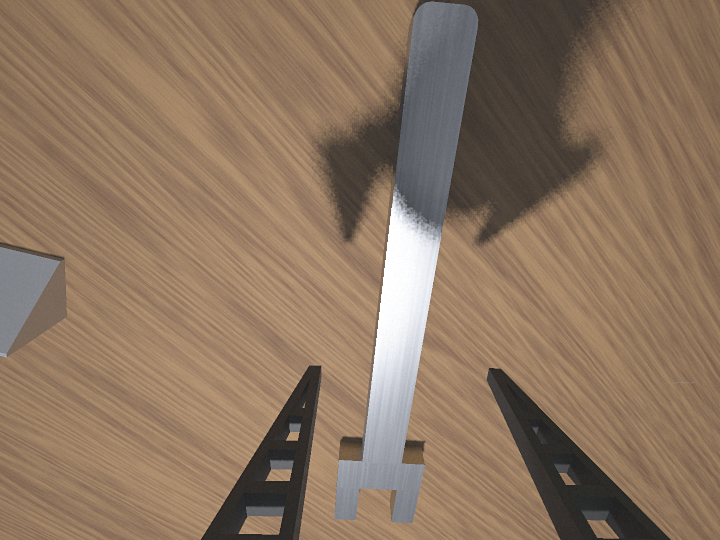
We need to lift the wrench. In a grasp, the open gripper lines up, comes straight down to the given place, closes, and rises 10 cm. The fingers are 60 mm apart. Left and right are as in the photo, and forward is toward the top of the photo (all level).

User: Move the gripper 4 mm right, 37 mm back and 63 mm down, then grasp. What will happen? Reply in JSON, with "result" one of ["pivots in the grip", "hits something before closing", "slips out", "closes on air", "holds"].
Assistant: {"result": "holds"}

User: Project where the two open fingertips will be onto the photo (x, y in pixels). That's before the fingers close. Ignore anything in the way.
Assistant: (342, 352) and (448, 354)

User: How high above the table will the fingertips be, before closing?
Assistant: 8 mm

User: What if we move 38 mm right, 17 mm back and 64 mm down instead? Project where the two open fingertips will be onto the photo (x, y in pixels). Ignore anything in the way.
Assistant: (404, 320) and (514, 322)

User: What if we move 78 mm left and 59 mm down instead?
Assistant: (180, 296) and (298, 298)
